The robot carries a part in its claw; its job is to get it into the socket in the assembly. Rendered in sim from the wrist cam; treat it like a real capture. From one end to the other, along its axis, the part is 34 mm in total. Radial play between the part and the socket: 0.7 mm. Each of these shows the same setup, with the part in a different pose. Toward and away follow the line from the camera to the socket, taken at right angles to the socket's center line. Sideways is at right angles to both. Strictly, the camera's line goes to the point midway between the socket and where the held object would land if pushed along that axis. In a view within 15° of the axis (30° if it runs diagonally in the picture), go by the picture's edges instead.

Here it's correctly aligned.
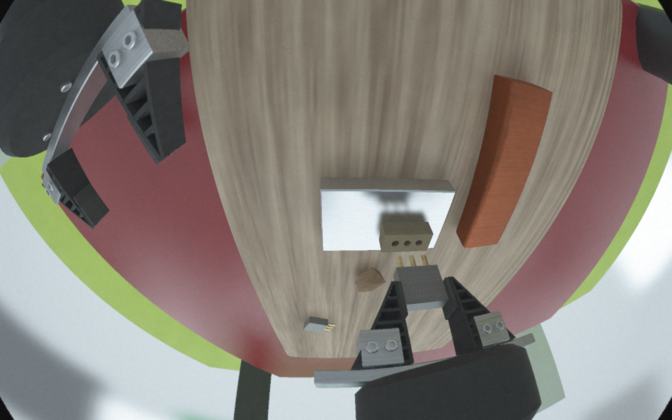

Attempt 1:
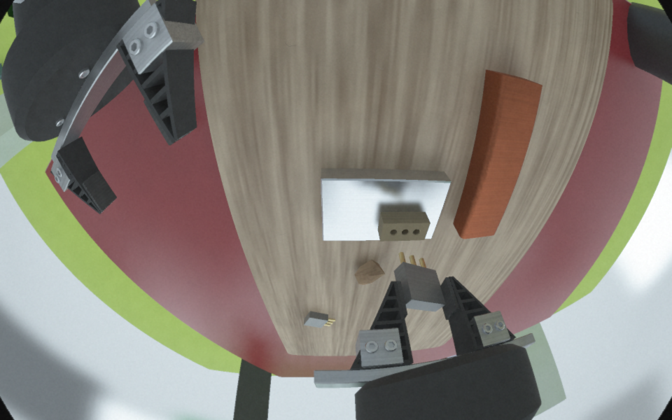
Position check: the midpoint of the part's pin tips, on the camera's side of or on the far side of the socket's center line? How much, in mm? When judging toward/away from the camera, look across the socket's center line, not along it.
far side, 1.8 mm
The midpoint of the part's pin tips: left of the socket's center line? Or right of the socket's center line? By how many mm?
left, 0.8 mm
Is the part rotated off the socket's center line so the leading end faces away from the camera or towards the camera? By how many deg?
0°
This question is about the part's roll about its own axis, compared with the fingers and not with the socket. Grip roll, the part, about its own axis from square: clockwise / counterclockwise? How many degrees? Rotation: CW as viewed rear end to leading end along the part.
clockwise, 23°
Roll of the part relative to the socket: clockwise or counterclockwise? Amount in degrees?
clockwise, 23°
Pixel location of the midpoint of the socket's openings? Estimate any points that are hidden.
(405, 232)
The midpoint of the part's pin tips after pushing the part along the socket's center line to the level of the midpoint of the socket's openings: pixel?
(404, 234)
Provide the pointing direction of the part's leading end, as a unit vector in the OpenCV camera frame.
[-0.01, -0.64, 0.77]

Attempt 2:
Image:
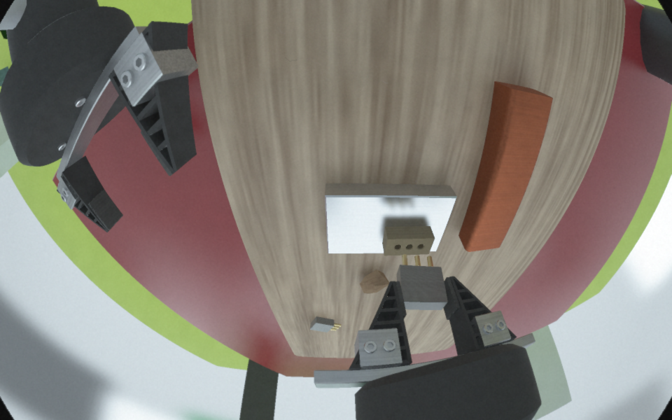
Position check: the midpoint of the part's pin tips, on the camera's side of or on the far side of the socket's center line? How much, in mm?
camera's side, 3.8 mm
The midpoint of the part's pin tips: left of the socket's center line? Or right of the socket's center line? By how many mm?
right, 3.0 mm
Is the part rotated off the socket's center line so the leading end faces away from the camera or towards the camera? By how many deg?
away, 3°
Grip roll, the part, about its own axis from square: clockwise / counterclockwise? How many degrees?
0°
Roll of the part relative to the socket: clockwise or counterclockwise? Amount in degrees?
clockwise, 1°
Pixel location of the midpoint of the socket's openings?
(409, 247)
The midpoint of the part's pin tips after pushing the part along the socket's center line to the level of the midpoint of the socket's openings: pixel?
(413, 242)
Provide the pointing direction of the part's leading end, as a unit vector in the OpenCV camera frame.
[0.12, -0.63, 0.77]
